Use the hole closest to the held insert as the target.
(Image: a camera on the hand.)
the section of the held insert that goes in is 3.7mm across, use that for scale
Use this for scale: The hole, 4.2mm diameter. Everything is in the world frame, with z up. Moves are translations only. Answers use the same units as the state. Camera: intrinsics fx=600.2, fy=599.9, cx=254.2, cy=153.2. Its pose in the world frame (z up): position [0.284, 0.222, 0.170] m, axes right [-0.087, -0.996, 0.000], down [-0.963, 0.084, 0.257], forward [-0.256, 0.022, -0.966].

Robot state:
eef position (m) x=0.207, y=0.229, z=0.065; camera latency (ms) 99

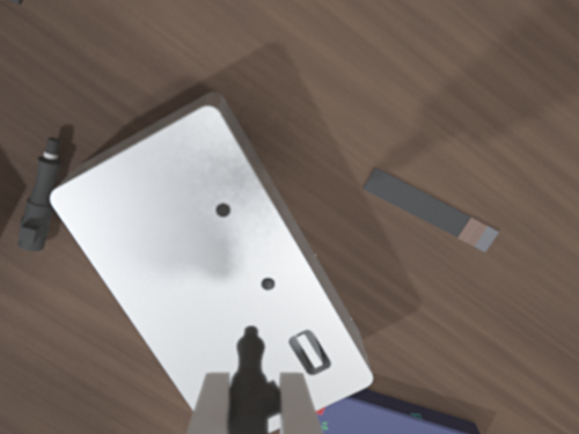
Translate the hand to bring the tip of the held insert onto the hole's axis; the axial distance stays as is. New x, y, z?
x=0.208, y=0.224, z=0.065
